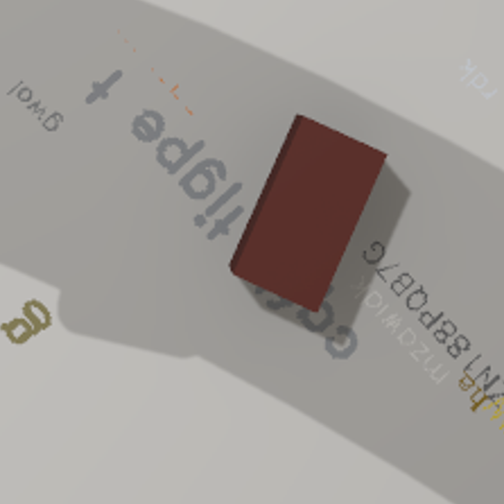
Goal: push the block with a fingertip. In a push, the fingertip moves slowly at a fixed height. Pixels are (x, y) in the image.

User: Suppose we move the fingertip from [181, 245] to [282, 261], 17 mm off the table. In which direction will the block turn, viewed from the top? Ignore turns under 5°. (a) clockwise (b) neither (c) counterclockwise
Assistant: c
